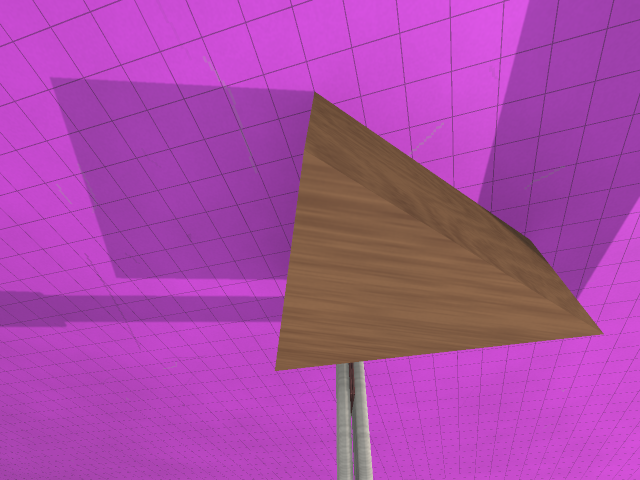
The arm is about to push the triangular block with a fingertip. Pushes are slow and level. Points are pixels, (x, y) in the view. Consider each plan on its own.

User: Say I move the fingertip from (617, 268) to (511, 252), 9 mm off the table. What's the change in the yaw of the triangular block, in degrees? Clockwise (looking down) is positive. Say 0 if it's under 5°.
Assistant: 0

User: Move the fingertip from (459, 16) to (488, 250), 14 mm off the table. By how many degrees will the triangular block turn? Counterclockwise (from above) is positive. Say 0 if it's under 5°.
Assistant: -19

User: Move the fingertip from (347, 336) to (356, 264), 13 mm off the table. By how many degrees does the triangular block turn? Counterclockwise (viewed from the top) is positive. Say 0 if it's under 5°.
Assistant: -20

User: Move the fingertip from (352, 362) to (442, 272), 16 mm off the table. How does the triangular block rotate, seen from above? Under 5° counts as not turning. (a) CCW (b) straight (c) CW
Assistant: a

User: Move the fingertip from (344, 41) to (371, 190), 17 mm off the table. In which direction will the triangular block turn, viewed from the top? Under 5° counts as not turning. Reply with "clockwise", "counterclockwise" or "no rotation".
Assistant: counterclockwise

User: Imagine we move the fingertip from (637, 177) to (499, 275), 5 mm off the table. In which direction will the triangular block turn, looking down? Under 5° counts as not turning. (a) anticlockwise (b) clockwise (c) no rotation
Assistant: b
